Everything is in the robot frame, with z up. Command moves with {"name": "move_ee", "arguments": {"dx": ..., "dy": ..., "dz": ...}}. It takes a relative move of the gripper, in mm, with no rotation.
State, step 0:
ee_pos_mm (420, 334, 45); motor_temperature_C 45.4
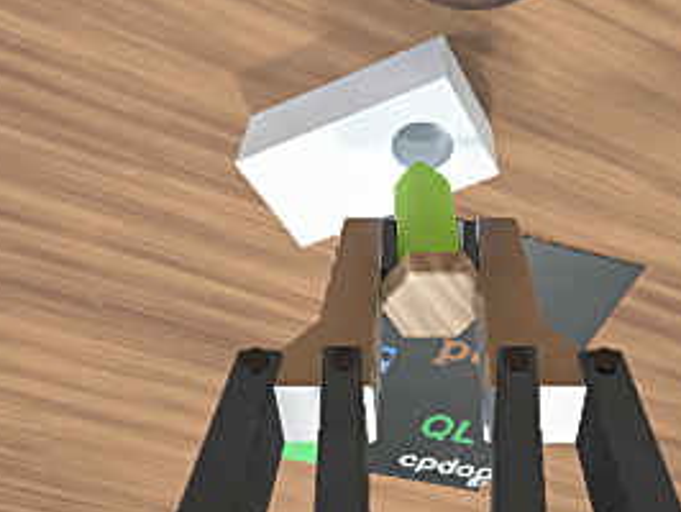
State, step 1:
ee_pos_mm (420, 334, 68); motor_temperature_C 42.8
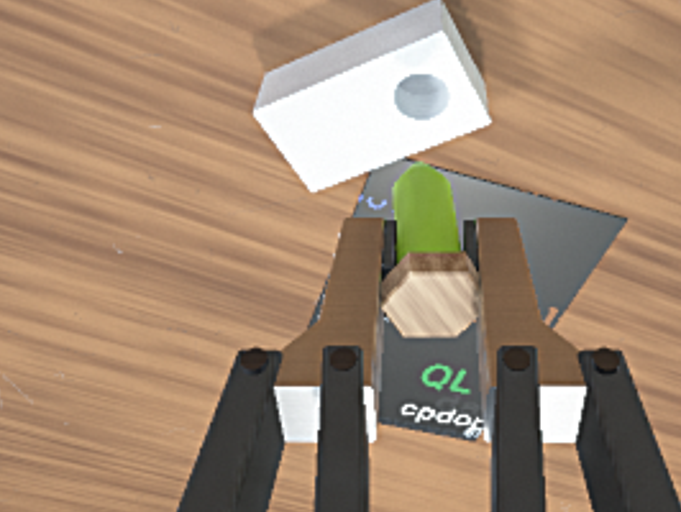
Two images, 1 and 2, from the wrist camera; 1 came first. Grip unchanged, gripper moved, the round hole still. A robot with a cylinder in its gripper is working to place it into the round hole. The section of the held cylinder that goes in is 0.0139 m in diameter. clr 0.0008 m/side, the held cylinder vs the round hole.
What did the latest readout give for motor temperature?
42.8 C

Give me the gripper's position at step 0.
(420, 334, 45)
